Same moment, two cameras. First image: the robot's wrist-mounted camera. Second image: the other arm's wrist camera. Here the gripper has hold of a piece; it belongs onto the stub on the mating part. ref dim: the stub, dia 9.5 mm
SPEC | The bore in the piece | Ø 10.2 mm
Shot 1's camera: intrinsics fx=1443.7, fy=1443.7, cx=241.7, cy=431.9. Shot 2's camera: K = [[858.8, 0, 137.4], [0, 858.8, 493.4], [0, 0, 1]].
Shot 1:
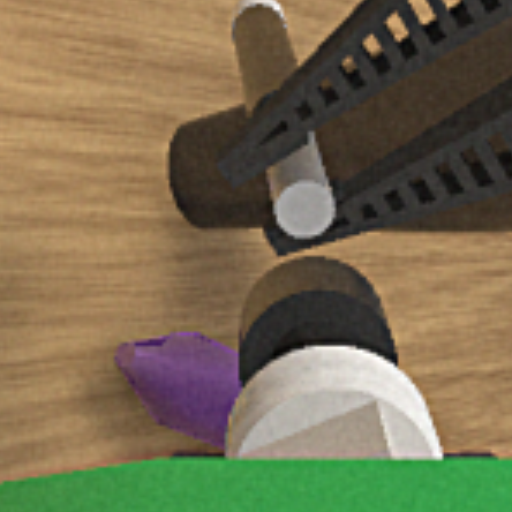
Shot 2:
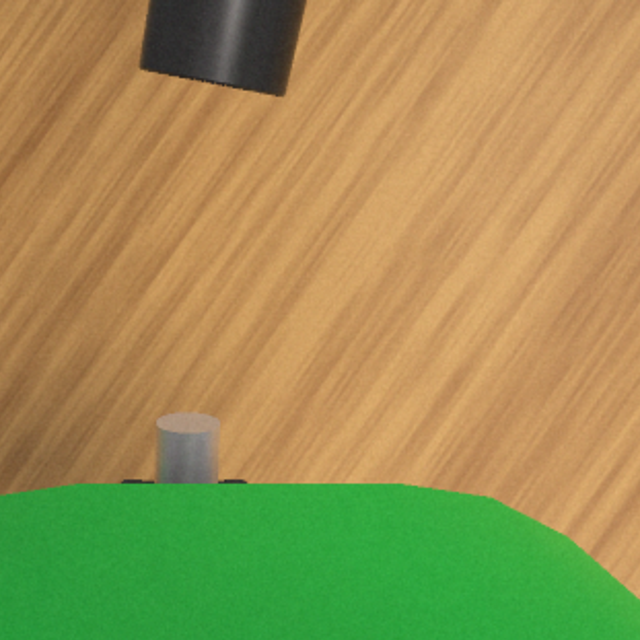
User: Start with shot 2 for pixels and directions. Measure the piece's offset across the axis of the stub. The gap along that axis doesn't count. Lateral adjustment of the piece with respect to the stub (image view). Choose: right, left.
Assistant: Left
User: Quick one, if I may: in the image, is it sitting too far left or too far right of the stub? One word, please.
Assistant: right
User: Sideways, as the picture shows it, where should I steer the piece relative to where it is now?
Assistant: Further left
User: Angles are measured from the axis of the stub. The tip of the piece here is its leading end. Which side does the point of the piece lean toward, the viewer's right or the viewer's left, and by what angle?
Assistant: The viewer's left, 10°
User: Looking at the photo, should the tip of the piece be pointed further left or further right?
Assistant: It should be pointed further right.
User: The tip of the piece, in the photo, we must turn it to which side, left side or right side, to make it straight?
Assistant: right
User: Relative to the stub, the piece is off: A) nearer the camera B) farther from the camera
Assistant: B
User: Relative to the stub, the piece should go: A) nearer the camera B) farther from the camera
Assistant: A
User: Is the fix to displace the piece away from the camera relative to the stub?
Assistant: No
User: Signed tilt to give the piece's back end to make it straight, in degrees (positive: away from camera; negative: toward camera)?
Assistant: +2°
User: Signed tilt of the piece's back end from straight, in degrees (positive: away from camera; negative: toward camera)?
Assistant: -2°
